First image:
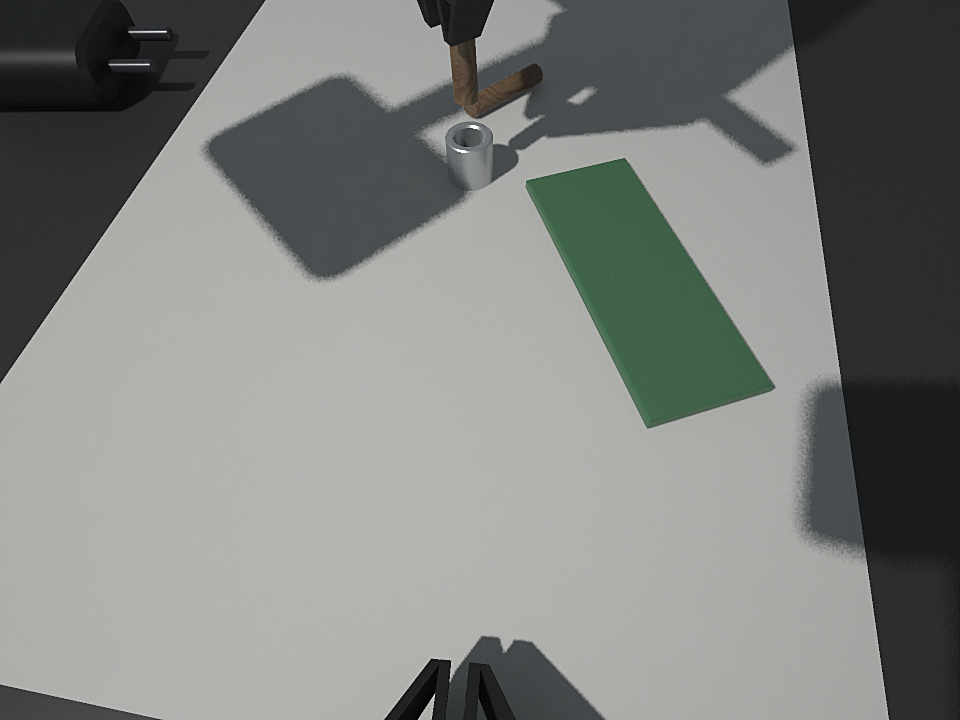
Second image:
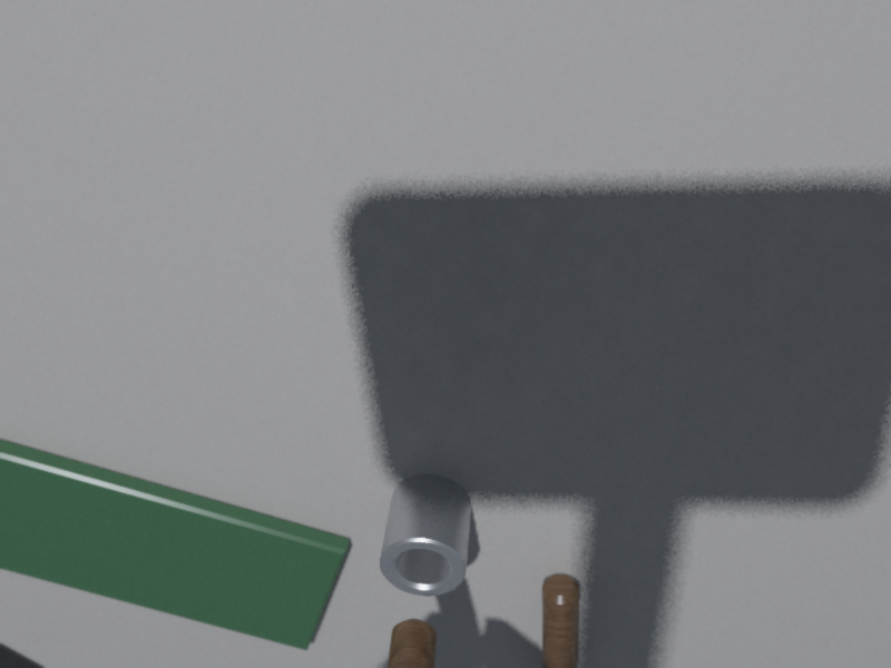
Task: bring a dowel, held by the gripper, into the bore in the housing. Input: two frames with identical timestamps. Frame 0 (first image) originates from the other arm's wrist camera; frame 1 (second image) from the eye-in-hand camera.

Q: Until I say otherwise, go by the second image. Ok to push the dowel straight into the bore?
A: Yes. It's lined up and straight, so slide it straight in.
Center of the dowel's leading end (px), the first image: (466, 101)
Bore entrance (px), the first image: (468, 135)
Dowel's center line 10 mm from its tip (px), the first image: (464, 66)
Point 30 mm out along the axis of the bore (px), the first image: (463, 31)
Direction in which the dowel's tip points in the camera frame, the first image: [0.03, 0.54, 0.84]
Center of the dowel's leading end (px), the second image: (414, 628)
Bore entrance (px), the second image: (422, 569)
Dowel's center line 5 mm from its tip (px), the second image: (411, 658)
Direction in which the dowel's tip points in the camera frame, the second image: [0.06, -0.57, 0.82]
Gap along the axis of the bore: 11 mm
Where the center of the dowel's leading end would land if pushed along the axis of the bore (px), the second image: (422, 569)
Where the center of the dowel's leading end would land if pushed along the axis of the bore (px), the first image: (468, 135)
